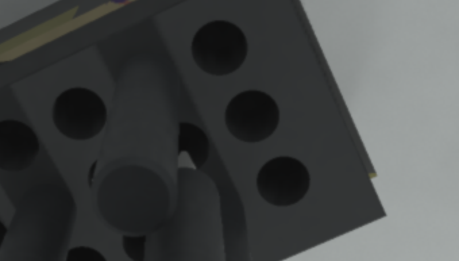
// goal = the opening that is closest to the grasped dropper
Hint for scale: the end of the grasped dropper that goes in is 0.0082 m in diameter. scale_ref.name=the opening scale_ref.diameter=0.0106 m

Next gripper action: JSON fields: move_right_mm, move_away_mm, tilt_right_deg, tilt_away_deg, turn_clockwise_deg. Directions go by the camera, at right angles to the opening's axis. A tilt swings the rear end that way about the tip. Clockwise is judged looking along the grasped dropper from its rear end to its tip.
{"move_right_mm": -0.3, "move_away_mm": 0.7, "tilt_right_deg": 0, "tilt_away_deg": 0, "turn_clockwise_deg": 0}
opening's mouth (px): [182, 148]
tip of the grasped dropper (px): [183, 155]
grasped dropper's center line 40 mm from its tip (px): [184, 243]
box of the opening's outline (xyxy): [155, 122, 209, 173]
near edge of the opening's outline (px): [182, 122]
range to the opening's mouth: 19.3 cm
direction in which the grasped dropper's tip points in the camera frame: [0.00, -0.35, 0.94]
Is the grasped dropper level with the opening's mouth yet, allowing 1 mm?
no
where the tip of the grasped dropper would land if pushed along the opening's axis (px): [183, 144]
